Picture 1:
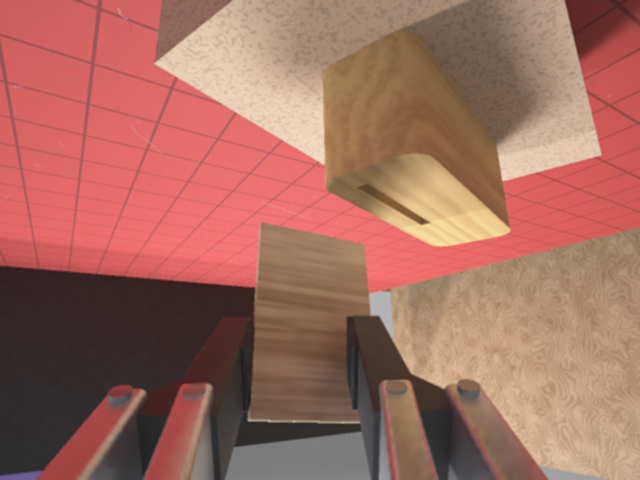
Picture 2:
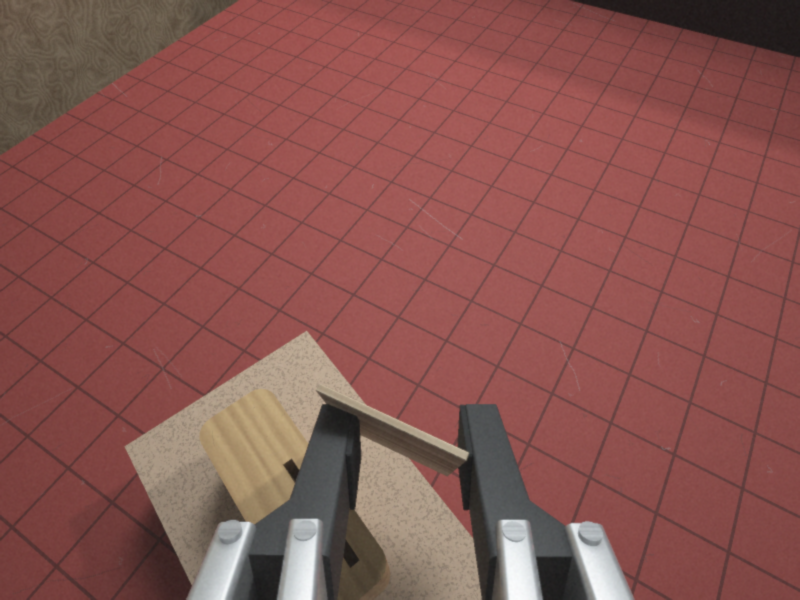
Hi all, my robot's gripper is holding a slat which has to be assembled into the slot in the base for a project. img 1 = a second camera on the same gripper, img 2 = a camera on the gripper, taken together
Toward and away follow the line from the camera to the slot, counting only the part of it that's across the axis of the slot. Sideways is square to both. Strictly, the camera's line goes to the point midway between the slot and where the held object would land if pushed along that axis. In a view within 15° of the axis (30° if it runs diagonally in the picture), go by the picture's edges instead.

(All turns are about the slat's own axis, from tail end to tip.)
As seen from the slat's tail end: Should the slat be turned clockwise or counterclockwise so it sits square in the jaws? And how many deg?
counterclockwise, 25°
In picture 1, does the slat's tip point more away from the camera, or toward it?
away
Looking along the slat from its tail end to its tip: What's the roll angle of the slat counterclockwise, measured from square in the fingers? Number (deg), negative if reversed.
-25
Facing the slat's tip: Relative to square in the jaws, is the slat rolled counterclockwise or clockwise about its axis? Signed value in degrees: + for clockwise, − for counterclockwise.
-25
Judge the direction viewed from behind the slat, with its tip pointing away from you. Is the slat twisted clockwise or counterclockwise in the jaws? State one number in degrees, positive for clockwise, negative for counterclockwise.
25
